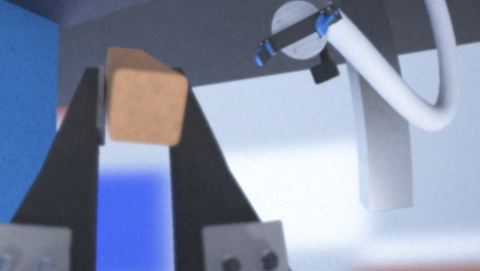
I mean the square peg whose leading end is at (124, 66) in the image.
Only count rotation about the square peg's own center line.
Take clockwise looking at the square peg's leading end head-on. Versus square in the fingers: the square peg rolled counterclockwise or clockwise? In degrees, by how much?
7° counterclockwise
